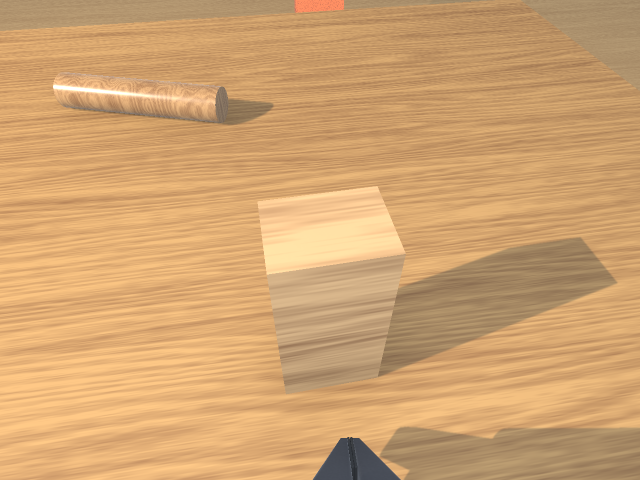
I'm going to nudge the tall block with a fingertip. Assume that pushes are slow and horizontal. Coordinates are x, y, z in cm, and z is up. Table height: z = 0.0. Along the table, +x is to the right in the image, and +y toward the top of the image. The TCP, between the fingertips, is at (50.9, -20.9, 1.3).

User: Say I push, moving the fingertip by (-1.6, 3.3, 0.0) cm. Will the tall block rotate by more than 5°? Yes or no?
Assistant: Yes
